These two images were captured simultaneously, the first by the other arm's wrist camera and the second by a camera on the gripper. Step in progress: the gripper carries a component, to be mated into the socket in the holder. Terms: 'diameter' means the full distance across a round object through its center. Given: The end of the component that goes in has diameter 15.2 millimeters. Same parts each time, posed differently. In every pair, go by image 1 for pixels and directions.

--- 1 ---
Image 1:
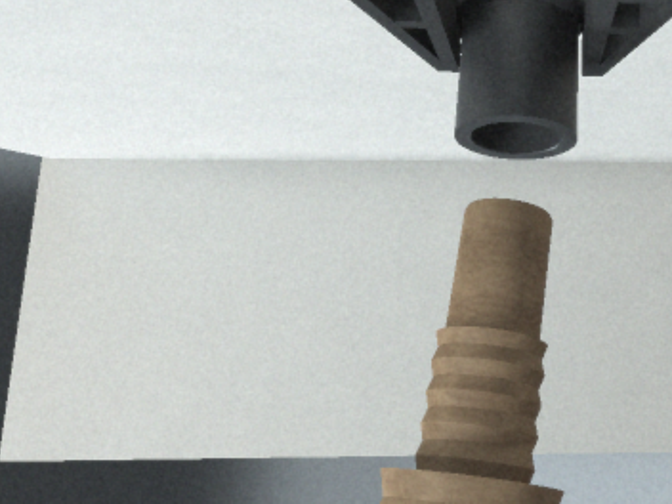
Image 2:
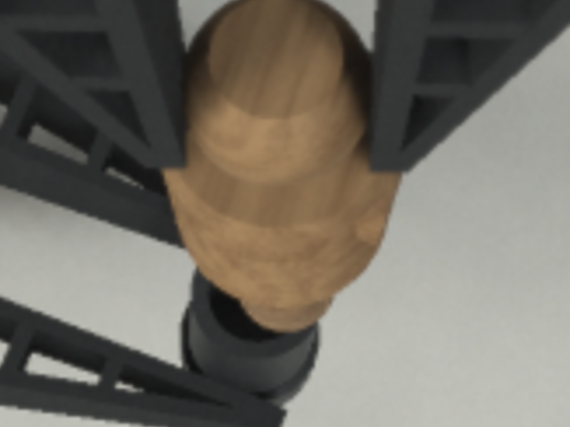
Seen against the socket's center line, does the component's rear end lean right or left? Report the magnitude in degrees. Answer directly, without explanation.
left, 5°
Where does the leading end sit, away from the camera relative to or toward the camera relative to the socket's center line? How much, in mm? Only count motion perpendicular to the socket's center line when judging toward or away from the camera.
away, 4.4 mm
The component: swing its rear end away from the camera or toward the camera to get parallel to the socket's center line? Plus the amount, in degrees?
away, 3°
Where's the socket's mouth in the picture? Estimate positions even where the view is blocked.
x=515, y=138
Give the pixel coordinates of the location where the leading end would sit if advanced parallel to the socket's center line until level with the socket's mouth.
x=512, y=147

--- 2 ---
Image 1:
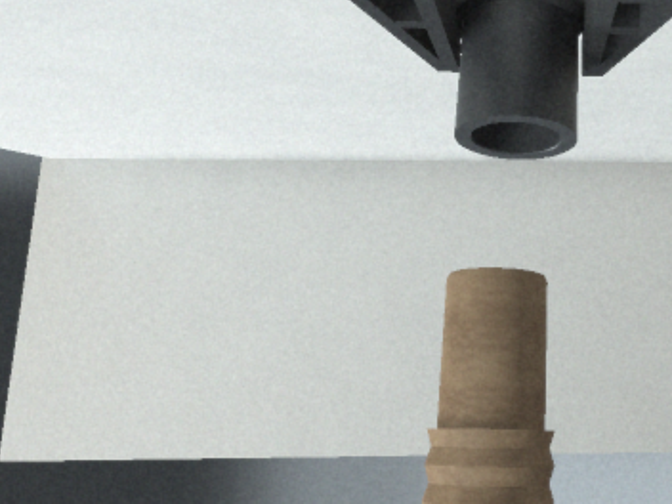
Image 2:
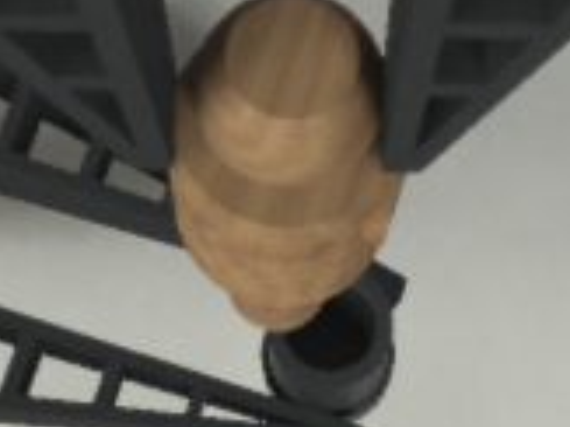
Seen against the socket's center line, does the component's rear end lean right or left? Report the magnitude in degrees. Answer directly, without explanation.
right, 1°
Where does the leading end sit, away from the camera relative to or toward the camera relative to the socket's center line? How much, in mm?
toward, 8.2 mm
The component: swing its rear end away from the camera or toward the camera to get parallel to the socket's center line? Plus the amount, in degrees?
toward, 2°
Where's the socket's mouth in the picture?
x=515, y=138
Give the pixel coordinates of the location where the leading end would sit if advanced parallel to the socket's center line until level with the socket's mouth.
x=505, y=120

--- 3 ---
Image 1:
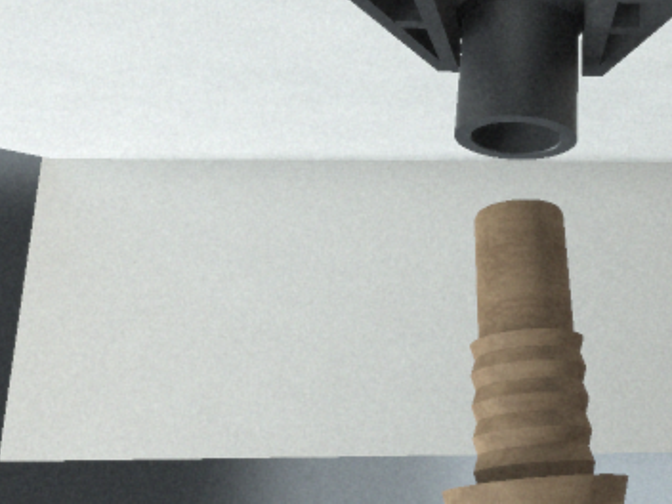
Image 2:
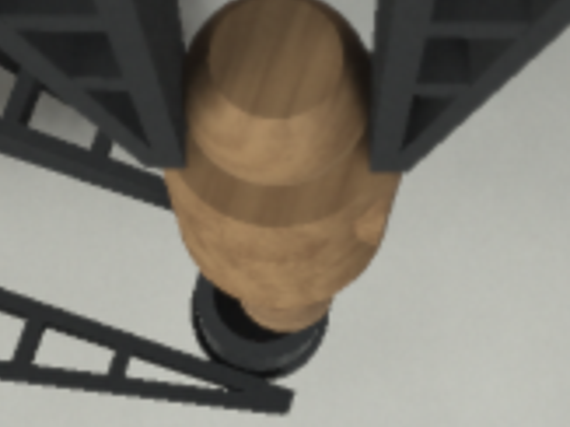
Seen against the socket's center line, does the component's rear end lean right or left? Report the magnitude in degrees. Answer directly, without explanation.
right, 6°
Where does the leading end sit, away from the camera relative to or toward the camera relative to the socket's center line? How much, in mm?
away, 3.4 mm
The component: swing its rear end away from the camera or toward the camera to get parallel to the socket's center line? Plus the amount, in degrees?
away, 5°
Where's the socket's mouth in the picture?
x=515, y=138
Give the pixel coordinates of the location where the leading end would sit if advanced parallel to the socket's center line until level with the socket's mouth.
x=521, y=146

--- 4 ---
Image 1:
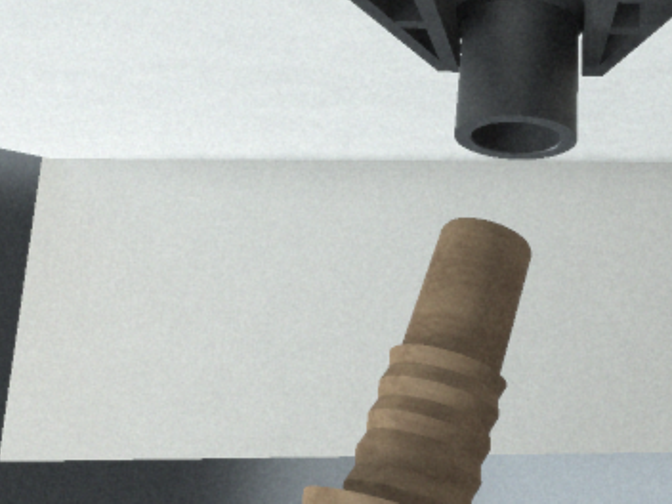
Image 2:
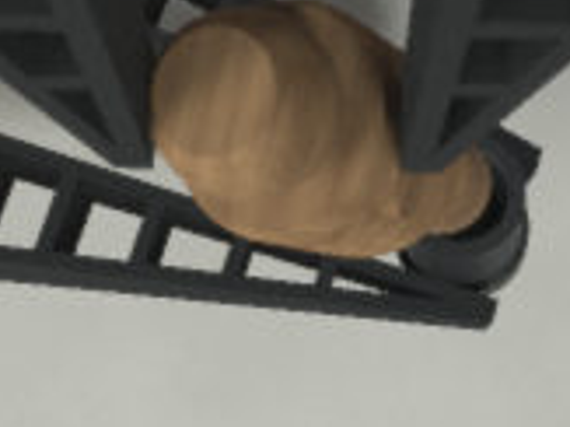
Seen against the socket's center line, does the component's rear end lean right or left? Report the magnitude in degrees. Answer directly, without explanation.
left, 13°
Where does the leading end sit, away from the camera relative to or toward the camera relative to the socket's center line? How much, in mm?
toward, 1.5 mm
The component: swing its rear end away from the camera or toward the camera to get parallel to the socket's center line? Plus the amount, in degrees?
away, 11°
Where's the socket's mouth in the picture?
x=515, y=138
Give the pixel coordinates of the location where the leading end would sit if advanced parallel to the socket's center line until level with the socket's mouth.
x=493, y=134

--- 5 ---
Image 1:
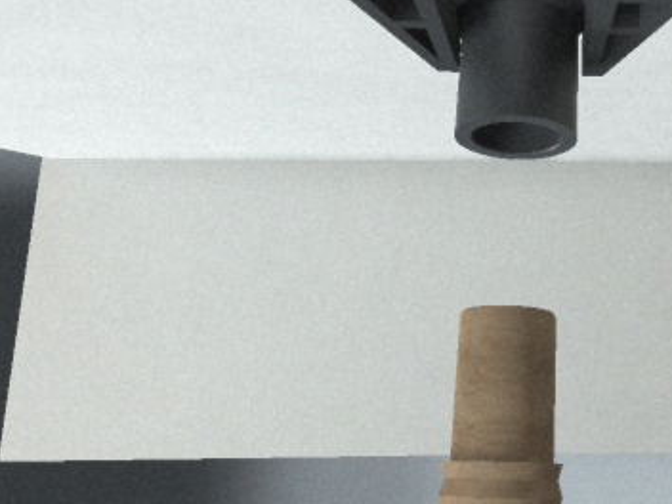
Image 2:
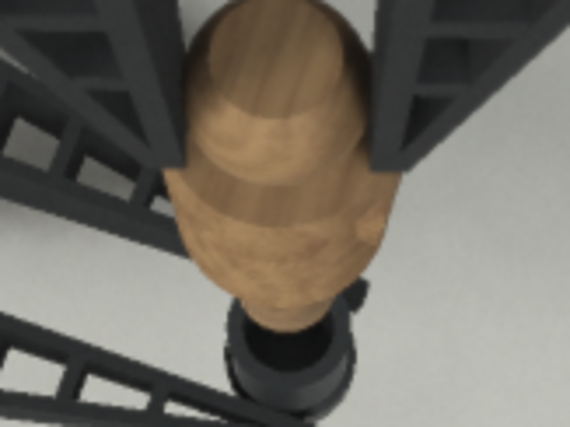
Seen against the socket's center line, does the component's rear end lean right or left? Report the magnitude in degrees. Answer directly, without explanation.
0°
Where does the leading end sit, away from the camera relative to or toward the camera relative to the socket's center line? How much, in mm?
0.0 mm
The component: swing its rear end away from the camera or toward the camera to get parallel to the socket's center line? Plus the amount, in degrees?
0°
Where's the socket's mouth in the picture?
x=515, y=138
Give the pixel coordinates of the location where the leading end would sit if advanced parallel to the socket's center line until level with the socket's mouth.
x=515, y=138
